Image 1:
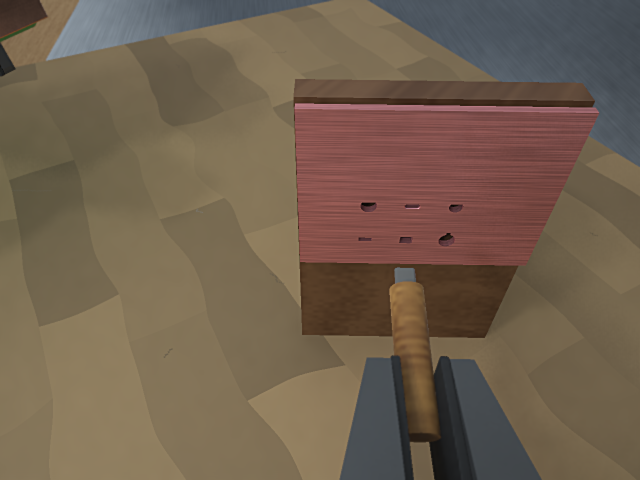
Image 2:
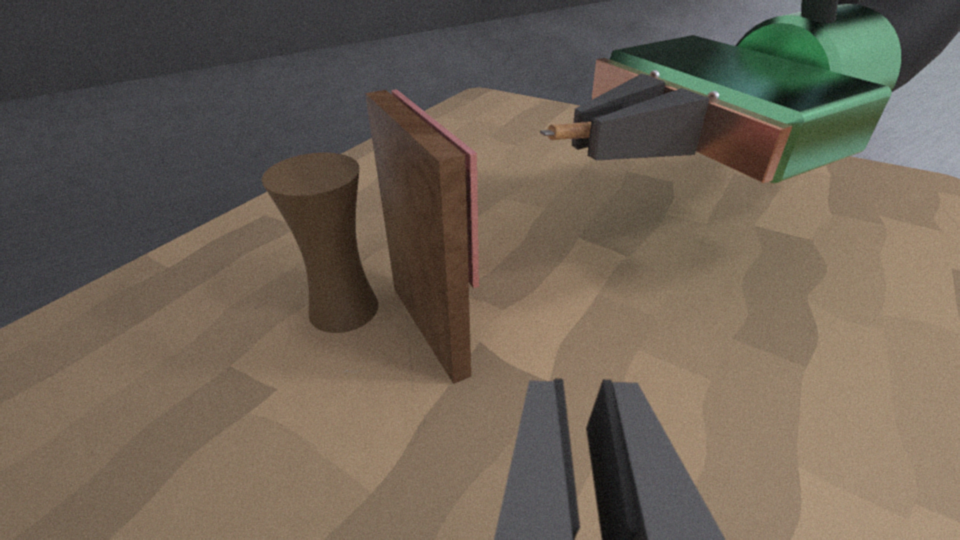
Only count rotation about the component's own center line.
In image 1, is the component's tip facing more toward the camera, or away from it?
away
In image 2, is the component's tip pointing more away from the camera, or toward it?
toward
